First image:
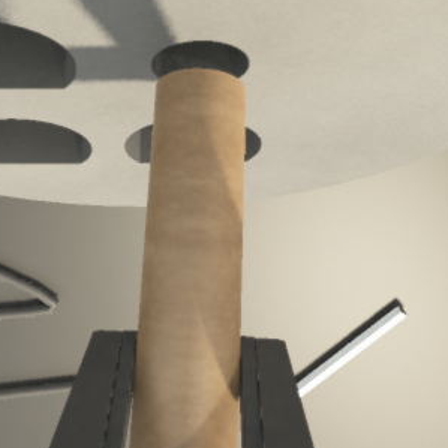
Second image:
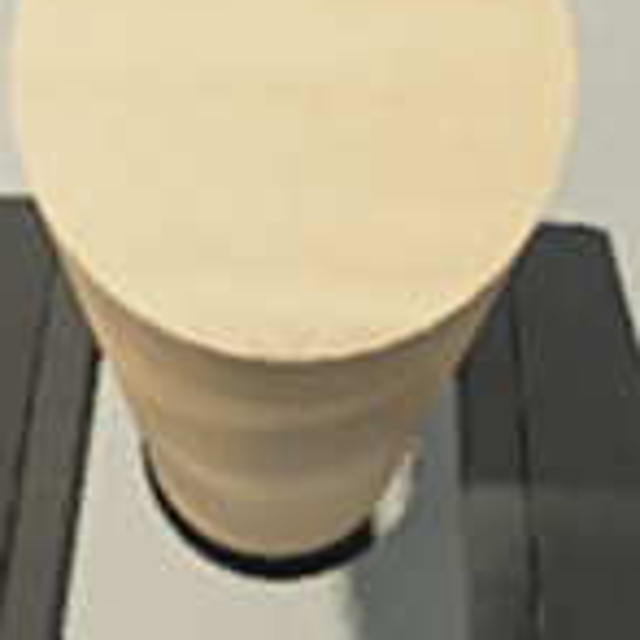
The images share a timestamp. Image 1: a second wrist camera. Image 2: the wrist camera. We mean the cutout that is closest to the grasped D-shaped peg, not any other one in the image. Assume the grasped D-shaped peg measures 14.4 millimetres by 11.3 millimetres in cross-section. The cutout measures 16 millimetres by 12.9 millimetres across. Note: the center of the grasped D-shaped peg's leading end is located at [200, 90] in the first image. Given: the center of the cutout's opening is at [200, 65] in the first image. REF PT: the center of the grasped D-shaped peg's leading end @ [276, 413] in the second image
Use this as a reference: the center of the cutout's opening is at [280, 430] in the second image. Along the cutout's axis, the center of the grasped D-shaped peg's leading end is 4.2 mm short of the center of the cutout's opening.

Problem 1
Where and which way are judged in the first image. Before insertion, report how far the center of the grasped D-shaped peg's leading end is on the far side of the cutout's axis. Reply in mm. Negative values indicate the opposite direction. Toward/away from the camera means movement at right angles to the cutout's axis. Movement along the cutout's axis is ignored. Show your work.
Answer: Leading end at [200, 90], cutout at [200, 65]
Gap along the axis ≈ 4.2 mm
Pushed straight in, it lands at [200, 67]
Its miss has a component of 1.5 px to the far side
Scale that way ≈ 2.98 px/mm
Offset = 1.5 / 2.98 = 0.5 mm
Answer: +0.5

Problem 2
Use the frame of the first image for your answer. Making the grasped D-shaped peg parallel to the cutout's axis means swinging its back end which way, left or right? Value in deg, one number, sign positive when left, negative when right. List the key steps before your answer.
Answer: Leading end at [200, 90]
50 mm back along its center line: [184, 423]
If it were straight, that would be at [209, 423]
The difference has a component of 25.0 px left
At about 7.49 px/mm, that's 25.0 / 7.49 = 3.3 mm
Its back end leans asin(3.3 / 50) = 4° that way, so its leading end points right
Answer: -4

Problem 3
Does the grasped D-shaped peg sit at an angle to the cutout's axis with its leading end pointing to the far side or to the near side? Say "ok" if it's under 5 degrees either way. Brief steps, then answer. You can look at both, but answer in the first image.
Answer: Leading end at [200, 90]
50 mm back along its center line: [184, 423]
If it were straight, that would be at [209, 423]
The difference has a component of 0.0 px to the far side
At about 0.72 px/mm, that's 0.0 / 0.72 = 0.0 mm
Its back end leans asin(0.0 / 50) = 0° that way
Answer: ok

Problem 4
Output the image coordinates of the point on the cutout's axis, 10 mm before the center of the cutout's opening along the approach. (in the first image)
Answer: [201, 121]

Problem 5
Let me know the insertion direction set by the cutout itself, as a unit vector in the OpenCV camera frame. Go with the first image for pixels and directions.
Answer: [-0.02, -0.90, 0.43]

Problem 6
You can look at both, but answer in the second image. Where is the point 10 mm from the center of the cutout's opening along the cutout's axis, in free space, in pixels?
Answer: [268, 412]

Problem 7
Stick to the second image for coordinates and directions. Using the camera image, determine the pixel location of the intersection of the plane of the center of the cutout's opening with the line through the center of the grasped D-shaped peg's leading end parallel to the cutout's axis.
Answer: [281, 420]
